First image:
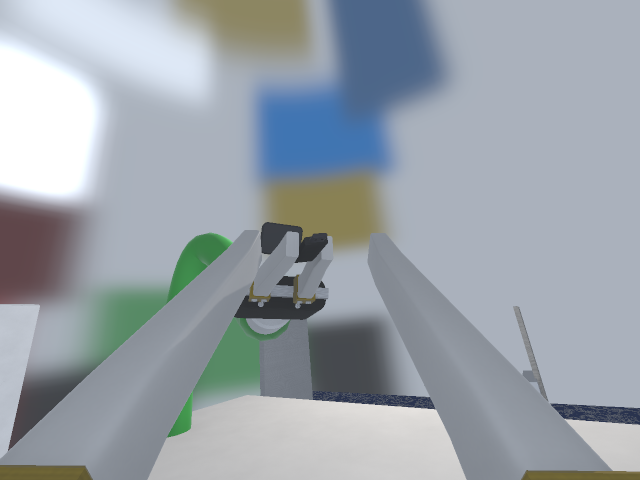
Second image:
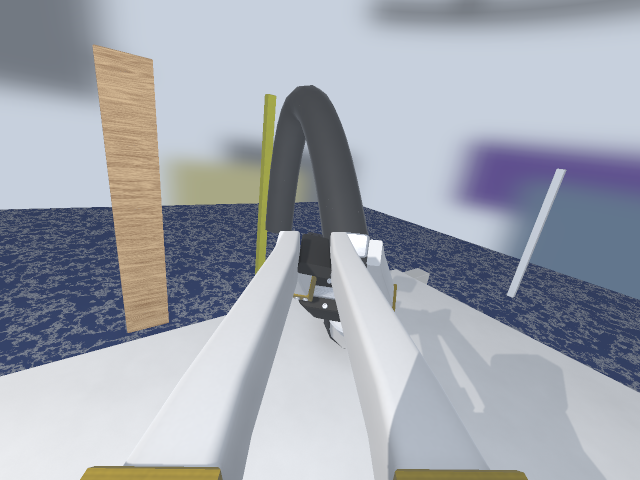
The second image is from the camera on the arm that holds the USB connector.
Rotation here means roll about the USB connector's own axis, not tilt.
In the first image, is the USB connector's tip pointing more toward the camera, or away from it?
toward
